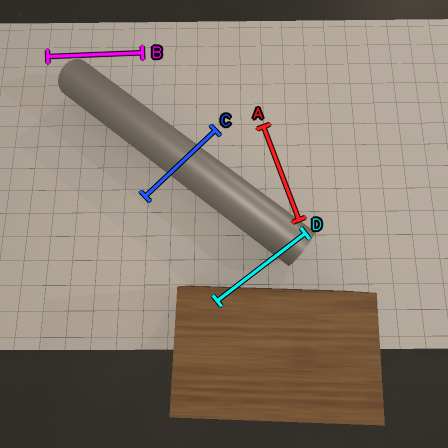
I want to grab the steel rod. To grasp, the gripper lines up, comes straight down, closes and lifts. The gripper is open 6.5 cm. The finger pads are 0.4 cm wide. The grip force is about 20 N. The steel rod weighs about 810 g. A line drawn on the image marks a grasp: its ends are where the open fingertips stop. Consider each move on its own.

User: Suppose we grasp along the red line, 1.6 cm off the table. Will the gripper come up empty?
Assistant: Yes.

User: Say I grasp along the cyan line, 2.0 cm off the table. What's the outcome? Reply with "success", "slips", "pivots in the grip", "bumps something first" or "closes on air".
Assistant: bumps something first

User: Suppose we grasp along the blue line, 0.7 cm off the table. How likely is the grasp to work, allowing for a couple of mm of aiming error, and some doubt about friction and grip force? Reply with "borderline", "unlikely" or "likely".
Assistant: likely
